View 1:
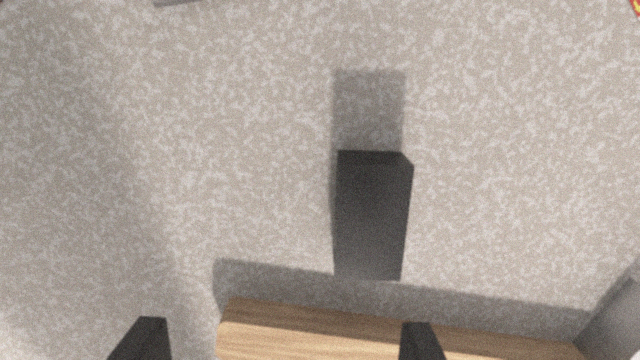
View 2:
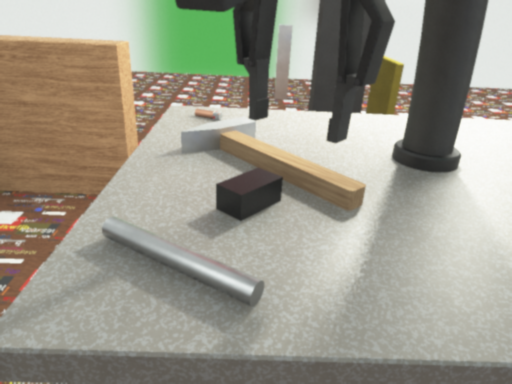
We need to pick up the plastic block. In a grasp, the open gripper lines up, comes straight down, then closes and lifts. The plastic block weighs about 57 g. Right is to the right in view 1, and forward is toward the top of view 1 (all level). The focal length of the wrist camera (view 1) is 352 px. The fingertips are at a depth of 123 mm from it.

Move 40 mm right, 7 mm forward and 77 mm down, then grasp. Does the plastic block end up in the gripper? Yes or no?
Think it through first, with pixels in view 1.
Open fingertips: (297, 224) and (443, 227)
Their height above the table: 13 mm
Way in: clear.
The fingers overlap it by 16 mm from their tips.
Width at the pads: 34 mm
Once gripped, the pads press on it head-on.
Weight: about 57 g
Center of mass: (368, 214), 8 mm horizontally from the middle of where it's gripped
The pads can hold that.
Answer: Yes

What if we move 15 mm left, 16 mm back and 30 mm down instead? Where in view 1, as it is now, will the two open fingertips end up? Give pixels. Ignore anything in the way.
(167, 316) and (347, 320)

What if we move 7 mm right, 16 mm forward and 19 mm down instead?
(202, 269) and (410, 273)

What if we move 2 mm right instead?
(176, 339) and (405, 343)

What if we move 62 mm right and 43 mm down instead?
(340, 270) and (512, 273)
